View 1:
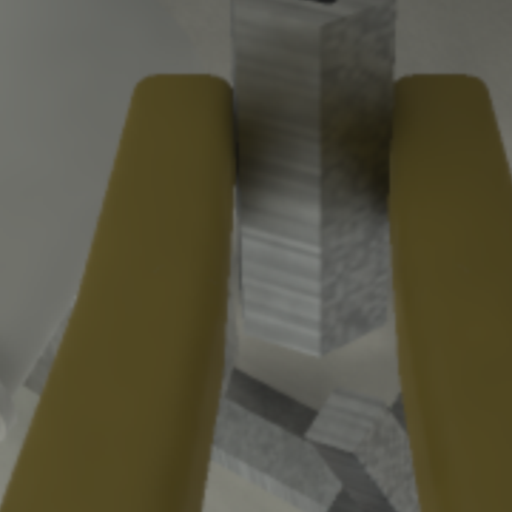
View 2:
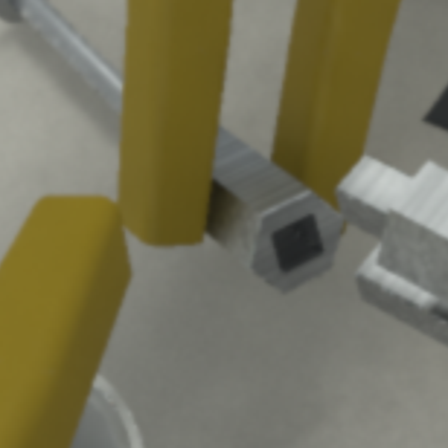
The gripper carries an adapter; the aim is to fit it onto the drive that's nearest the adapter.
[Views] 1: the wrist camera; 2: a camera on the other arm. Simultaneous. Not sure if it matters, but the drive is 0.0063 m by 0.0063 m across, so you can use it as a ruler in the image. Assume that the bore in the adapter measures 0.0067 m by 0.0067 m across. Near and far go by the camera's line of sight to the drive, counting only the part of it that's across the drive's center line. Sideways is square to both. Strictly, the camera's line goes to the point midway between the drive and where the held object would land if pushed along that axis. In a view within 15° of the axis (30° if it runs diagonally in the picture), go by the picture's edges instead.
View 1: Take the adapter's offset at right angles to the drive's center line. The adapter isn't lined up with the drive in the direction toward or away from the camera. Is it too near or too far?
Too far

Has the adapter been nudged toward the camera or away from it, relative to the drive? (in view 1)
Away from it

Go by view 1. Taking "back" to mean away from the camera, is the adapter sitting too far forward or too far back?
too far back

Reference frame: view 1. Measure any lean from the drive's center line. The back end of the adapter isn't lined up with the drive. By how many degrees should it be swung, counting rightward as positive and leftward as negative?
-26°

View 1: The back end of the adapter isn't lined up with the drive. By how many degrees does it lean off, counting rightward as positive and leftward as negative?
+26°

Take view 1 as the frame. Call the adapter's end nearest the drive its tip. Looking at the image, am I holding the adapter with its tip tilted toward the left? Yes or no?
Yes

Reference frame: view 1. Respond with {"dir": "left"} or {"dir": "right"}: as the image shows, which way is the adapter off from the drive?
{"dir": "right"}

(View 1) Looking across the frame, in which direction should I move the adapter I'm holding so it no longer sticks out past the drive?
To the left.

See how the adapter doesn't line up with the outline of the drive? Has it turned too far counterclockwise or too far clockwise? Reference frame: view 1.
counterclockwise

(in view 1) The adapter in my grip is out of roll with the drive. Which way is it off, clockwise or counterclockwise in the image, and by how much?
Counterclockwise, by 12°.

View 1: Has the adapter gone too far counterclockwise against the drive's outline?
Yes
